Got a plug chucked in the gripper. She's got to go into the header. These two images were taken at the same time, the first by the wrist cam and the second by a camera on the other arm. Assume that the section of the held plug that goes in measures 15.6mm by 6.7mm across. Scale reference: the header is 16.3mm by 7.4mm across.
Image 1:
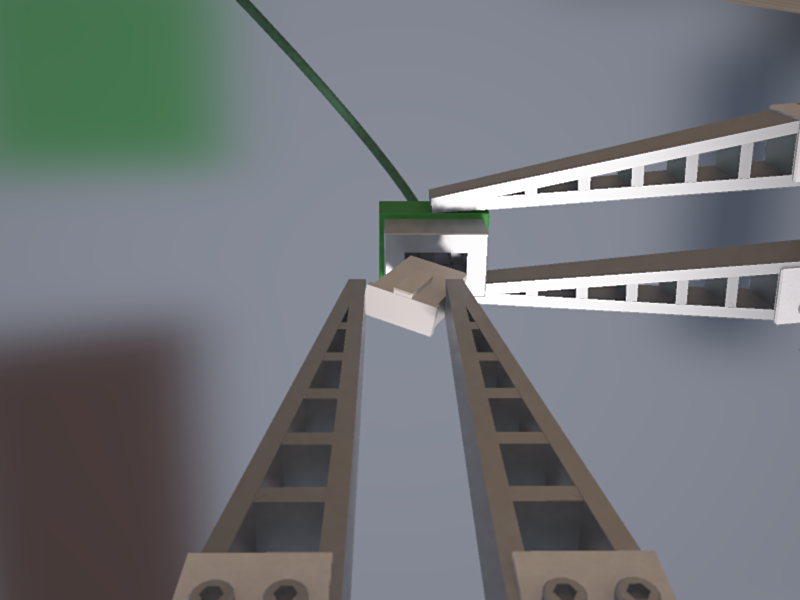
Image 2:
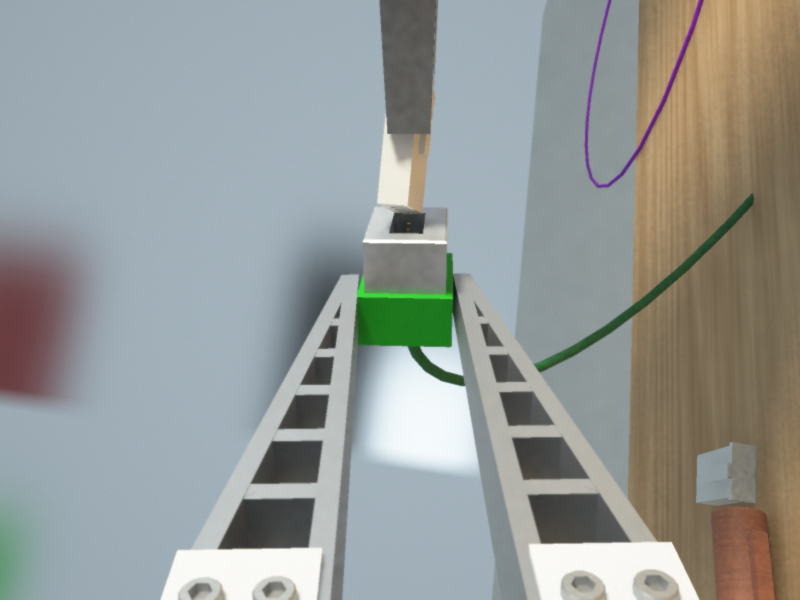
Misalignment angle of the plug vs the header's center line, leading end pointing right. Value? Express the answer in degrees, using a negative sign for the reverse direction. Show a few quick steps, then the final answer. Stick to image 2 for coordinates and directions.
Leading end at (400, 209)
10 mm back along its center line: (404, 165)
If it were straight, that would be at (400, 165)
The difference has a component of 4.3 px right
At about 4.5 px/mm, that's 4.3 / 4.5 = 1.0 mm
Its rear end leans asin(1.0 / 10) = 6° that way, so its leading end points left
=> -6

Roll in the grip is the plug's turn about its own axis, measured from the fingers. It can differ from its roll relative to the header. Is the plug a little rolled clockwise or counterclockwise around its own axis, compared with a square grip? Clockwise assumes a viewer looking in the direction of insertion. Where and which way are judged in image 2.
clockwise

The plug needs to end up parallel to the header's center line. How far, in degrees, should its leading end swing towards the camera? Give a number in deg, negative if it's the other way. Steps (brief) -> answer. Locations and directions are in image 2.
If it were straight, the plug would be seen about 74° from end-on
It's seen about 95° from end-on
Its rear end leans 95 - 74 = 21° away from the camera, so its leading end points towards the camera
=> -21

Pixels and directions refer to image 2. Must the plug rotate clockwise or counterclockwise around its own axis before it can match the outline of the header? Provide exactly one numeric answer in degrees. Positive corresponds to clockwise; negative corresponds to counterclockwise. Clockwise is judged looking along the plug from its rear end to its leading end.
-11

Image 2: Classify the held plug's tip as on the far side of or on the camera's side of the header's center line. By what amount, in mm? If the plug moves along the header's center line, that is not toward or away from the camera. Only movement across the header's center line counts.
0.0 mm

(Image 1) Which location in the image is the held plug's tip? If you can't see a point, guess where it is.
(436, 276)

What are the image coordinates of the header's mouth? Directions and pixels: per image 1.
(435, 265)

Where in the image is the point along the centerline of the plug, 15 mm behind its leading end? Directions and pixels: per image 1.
(417, 293)

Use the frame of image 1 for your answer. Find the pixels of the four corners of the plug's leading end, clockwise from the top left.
(411, 255), (468, 273), (462, 297), (406, 278)

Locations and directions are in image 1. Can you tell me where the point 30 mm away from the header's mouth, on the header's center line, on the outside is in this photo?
(443, 314)

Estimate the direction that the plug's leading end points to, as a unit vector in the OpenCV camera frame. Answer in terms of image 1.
[0.35, -0.30, 0.88]

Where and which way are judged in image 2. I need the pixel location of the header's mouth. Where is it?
(407, 222)

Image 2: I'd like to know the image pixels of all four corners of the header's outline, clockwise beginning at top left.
(394, 212), (425, 212), (423, 233), (388, 233)

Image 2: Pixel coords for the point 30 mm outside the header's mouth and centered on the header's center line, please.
(407, 86)

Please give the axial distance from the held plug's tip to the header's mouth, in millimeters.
3.0 mm

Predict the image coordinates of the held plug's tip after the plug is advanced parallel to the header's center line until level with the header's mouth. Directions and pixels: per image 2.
(400, 222)

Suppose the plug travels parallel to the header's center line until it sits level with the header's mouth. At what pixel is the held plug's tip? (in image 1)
(436, 272)

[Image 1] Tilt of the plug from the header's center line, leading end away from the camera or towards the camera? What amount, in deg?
away, 8°

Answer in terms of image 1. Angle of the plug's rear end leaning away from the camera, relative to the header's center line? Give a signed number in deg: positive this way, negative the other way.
-8
